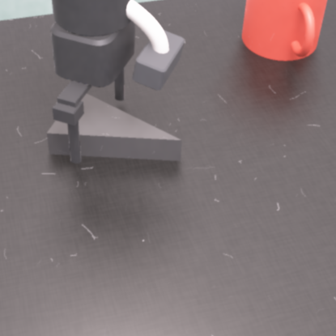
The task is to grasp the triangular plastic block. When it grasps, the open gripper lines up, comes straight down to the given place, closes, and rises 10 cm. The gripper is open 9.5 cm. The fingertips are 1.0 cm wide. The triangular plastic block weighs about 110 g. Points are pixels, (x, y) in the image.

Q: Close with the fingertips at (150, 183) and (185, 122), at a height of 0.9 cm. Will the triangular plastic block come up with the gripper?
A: Yes.
